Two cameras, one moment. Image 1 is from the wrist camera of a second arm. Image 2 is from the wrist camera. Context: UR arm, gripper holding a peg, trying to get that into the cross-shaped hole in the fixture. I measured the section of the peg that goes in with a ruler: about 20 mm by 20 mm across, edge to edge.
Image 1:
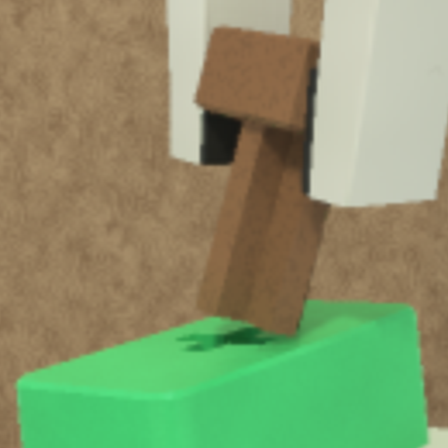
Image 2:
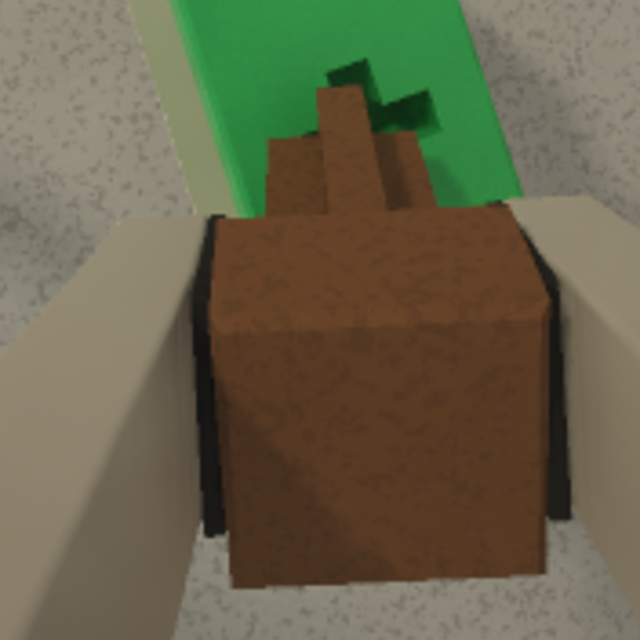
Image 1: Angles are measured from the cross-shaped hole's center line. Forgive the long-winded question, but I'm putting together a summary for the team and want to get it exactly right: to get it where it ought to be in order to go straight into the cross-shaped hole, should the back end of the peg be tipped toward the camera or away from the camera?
Toward
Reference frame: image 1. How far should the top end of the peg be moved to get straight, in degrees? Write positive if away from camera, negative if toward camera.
-3°
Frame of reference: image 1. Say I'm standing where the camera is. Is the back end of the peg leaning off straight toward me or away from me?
Away
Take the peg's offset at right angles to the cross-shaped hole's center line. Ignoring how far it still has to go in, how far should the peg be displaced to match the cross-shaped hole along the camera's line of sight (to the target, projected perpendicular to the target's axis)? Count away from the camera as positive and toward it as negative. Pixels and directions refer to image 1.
+3.0 mm
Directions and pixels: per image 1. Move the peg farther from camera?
Yes
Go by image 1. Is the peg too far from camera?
No
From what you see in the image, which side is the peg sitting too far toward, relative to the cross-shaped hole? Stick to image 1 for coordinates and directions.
The right
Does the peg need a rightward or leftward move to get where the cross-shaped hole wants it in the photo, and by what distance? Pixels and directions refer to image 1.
Leftward, 4.2 mm
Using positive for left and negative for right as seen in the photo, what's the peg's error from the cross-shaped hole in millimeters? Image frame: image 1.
-4.2 mm
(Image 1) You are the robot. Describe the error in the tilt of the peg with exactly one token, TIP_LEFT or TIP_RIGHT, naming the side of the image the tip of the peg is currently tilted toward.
TIP_LEFT
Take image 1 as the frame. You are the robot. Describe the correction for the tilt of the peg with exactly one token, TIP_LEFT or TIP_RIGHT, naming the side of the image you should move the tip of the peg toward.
TIP_RIGHT
